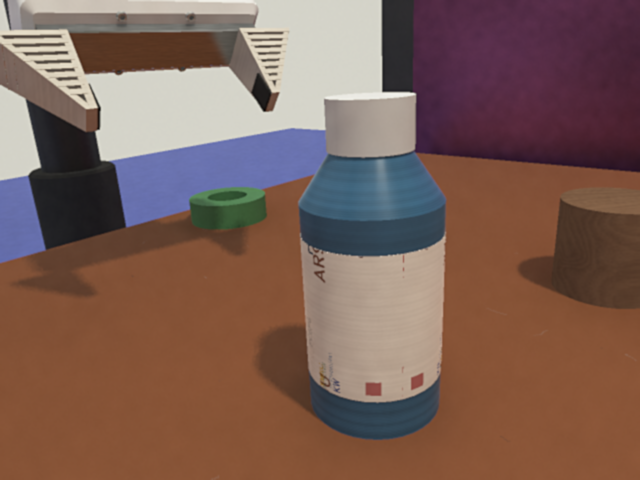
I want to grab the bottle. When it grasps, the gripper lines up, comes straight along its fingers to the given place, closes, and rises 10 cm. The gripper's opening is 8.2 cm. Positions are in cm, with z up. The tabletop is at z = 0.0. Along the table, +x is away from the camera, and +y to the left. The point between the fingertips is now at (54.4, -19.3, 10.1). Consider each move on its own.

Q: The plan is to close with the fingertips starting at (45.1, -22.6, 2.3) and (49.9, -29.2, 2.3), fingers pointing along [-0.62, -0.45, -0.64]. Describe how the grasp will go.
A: It slips out as the fingers close.

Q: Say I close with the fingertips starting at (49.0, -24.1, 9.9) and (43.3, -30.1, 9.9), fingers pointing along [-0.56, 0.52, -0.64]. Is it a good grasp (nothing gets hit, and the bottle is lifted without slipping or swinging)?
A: Yes.

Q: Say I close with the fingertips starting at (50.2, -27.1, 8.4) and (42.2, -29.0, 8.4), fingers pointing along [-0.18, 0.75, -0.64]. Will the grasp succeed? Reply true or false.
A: false

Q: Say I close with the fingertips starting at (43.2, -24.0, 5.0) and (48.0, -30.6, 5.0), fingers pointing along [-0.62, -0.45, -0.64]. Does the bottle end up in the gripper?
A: Yes.

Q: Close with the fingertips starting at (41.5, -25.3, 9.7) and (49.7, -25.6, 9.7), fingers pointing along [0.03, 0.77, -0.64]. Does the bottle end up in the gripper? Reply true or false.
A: true

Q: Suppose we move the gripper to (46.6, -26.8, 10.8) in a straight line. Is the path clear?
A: Yes.

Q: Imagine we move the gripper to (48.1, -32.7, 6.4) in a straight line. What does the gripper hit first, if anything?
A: The bottle

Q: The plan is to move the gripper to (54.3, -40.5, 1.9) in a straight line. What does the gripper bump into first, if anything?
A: The wooden cylinder
